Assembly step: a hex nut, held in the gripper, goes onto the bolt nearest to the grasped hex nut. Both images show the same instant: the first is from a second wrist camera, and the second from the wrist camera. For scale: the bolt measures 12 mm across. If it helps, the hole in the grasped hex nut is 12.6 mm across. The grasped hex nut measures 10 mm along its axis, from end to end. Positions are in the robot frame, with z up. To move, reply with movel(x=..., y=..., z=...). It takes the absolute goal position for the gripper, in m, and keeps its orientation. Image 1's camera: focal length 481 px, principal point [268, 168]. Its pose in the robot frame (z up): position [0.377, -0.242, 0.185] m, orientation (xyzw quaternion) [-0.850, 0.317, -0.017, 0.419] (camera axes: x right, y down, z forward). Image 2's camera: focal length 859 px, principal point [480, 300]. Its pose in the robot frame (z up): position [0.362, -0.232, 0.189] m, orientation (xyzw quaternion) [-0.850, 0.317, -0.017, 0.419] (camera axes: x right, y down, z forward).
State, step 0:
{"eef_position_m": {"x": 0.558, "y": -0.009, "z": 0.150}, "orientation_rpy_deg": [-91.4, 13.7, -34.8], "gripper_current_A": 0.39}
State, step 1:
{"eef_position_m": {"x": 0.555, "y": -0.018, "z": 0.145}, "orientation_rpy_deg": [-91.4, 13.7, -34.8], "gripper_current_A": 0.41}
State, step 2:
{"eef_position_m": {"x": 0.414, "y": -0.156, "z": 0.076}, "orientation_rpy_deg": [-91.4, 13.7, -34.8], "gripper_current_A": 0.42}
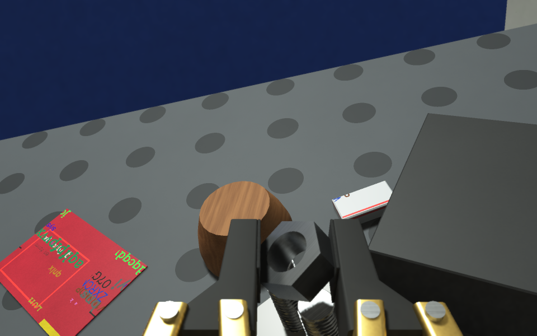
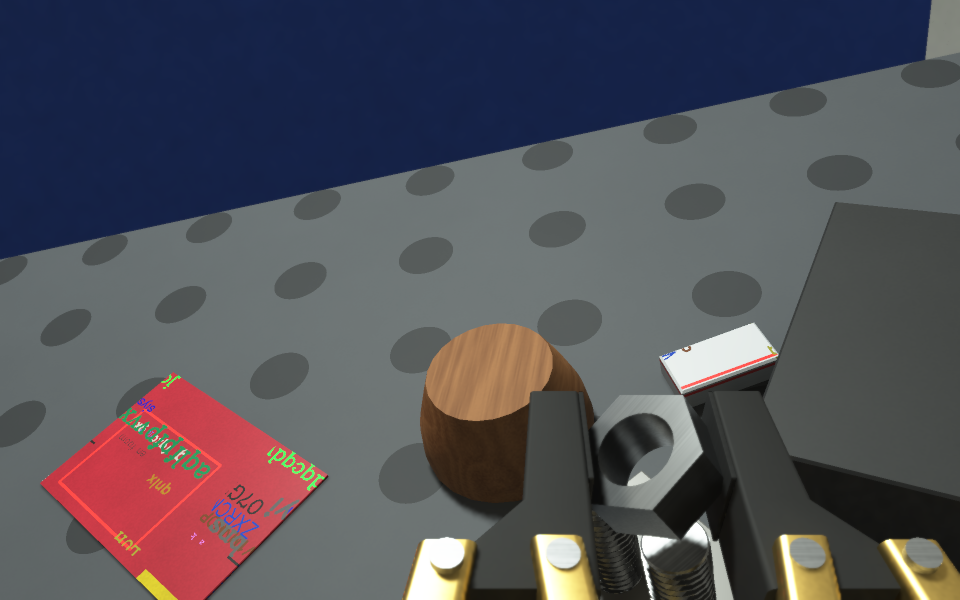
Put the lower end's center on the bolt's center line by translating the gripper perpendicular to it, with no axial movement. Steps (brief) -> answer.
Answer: Now at {"x": 0.414, "y": -0.156, "z": 0.076}
Move by {"x": -0.001, "y": -0.001, "z": 0.000}
x: 0.414 - 0.001 = 0.413
y: -0.156 - 0.001 = -0.157
z: 0.076 + 0.000 = 0.076
=> movel(x=0.413, y=-0.157, z=0.076)
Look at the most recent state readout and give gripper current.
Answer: 0.42 A
